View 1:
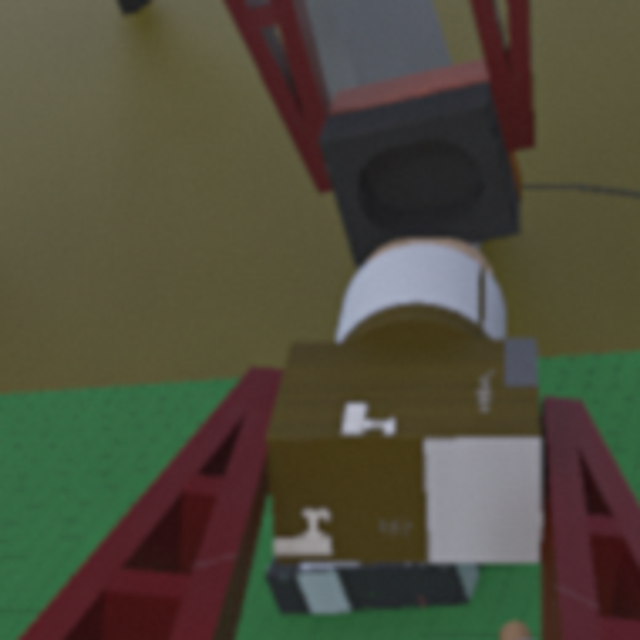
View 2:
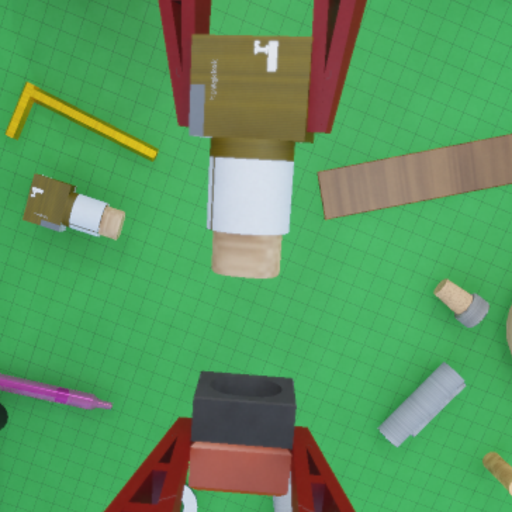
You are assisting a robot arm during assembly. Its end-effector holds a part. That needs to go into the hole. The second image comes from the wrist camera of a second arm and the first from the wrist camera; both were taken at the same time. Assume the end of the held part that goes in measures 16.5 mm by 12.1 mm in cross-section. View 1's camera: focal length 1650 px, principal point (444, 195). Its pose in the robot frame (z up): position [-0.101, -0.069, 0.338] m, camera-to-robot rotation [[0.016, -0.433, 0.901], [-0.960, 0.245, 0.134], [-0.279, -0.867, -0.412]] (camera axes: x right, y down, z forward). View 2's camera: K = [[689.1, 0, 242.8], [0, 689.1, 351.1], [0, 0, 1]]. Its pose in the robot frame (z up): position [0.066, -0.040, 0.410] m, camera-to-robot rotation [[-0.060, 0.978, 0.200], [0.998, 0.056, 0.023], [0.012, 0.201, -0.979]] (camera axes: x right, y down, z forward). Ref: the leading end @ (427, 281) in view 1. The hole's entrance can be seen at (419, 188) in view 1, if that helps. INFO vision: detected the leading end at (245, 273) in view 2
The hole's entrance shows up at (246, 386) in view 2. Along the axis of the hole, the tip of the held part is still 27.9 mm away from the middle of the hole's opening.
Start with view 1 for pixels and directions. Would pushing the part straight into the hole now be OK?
Not yet. Twist the part 12 degrees counterclockwise, as seen from its back end. Shift the part 0.31 cm left and 0.14 cm closer to the camera. Then slide it straight in.
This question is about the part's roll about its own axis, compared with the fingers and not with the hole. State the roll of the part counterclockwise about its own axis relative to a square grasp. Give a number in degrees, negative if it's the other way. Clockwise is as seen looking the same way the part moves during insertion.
7
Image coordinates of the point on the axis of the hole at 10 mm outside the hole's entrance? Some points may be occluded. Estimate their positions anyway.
(414, 214)
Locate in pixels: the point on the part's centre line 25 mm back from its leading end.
(418, 373)
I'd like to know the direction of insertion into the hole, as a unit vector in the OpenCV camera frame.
[0.05, -0.36, 0.93]
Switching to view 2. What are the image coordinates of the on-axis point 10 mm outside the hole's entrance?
(249, 348)
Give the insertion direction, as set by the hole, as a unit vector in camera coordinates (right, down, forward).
[-0.07, 0.96, 0.29]
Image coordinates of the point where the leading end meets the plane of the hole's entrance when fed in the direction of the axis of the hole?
(237, 382)
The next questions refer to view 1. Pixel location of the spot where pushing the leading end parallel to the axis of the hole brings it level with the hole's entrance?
(440, 201)
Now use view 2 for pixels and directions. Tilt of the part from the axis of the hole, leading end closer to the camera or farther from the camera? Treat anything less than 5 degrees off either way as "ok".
ok
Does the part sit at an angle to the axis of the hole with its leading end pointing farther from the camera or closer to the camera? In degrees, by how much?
1 degree closer
